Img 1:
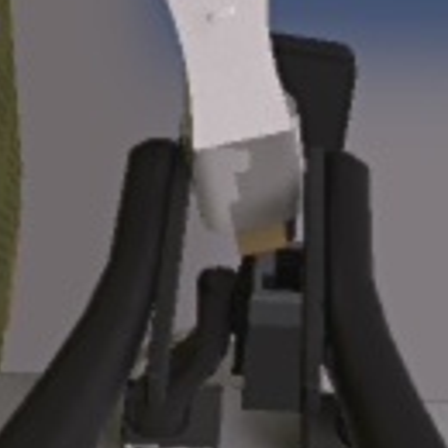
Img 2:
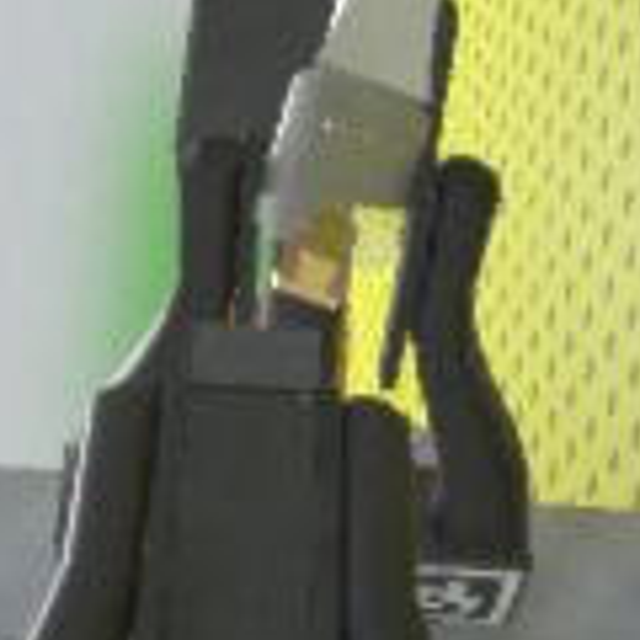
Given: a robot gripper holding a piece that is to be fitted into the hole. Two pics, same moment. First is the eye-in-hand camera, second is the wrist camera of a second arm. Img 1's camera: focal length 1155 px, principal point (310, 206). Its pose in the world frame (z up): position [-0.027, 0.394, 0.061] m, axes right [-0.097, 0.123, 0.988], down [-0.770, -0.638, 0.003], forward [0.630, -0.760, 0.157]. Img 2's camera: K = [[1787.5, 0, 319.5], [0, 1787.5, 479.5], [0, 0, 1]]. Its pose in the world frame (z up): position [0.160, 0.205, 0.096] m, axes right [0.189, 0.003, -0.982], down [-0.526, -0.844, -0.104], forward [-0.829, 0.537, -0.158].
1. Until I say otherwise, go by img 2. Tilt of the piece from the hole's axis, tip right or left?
left
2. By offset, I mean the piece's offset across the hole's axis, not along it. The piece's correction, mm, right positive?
-4.0 mm
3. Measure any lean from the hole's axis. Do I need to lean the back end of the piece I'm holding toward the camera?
No.
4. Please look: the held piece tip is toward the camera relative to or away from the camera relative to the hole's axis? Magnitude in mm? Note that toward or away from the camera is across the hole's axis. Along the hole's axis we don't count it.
away, 2.9 mm
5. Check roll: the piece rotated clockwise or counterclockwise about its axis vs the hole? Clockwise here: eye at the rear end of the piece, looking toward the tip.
counterclockwise
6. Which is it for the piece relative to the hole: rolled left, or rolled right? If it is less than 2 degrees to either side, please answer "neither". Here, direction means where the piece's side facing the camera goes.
right
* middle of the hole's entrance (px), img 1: (288, 269)
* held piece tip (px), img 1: (258, 233)
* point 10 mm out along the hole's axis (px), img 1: (294, 224)
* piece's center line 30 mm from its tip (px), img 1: (223, 34)
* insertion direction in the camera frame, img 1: [-0.09, 0.56, 0.82]
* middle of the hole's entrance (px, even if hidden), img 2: (255, 364)
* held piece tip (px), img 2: (314, 279)
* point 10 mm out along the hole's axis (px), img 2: (262, 266)
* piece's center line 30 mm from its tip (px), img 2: (383, 19)
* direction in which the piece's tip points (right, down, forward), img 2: [-0.20, 0.81, -0.55]
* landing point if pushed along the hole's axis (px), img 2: (309, 393)
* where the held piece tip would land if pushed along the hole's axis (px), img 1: (254, 286)
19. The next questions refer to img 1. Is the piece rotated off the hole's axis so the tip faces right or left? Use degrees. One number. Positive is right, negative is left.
+10
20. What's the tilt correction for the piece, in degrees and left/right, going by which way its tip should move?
10° left
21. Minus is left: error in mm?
-3.9 mm
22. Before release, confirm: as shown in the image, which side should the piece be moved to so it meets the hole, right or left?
Right
